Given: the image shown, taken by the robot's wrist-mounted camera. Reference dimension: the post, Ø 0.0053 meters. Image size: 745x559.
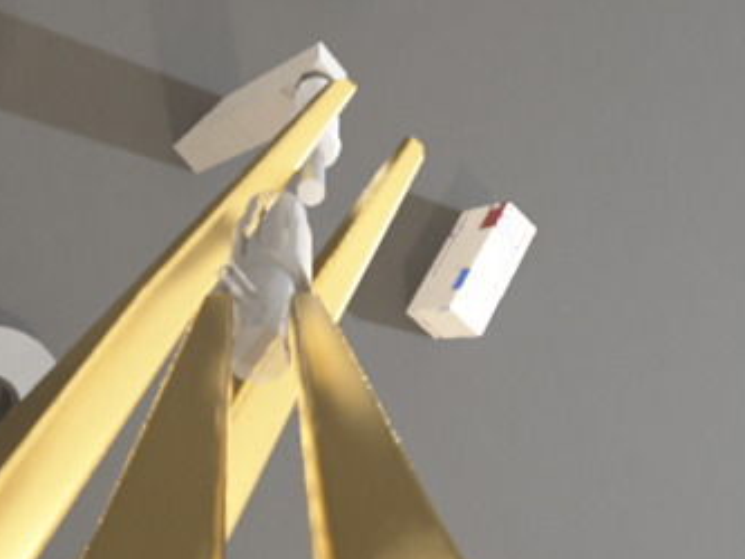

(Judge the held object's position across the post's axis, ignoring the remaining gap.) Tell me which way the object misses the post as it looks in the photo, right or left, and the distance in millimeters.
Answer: Left, 6 millimeters
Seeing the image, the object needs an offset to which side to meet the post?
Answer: The right
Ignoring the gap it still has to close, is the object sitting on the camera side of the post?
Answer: No
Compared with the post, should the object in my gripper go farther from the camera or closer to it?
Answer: It should go closer to the camera.
